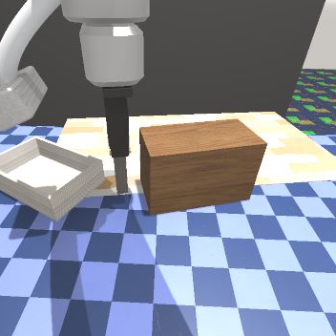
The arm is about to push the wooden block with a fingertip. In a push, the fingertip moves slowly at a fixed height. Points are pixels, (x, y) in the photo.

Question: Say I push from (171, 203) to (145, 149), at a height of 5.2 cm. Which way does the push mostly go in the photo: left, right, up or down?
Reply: up

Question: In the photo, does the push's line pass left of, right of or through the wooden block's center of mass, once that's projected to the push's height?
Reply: Left of it

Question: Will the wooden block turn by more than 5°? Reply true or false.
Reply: true
